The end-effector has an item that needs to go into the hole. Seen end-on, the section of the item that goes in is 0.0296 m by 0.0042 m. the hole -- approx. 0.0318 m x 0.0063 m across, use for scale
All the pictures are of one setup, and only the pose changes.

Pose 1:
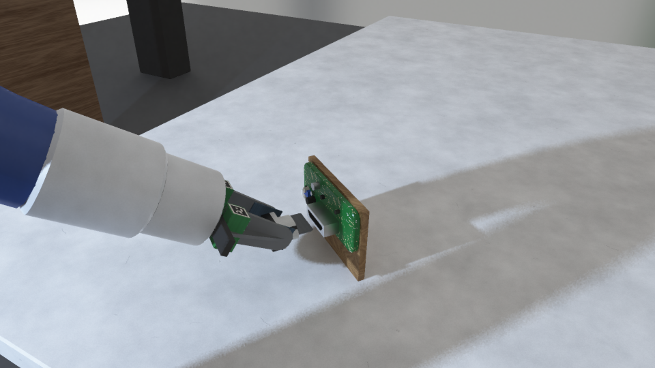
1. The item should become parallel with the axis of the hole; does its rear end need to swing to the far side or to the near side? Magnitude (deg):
0°
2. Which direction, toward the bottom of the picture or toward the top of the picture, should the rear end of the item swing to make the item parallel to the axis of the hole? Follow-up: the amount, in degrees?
0°
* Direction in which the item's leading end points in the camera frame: [0.90, -0.21, 0.38]

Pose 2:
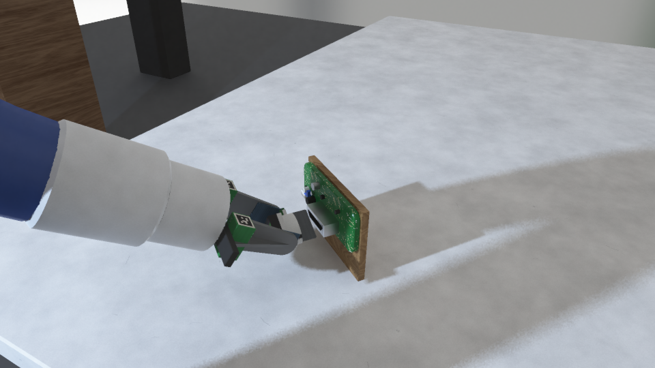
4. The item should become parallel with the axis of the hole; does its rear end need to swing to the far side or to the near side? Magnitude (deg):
Far side, 1°
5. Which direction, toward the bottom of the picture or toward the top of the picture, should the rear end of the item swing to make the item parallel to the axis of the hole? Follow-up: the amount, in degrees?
0°
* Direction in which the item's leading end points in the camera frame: [0.90, -0.22, 0.39]
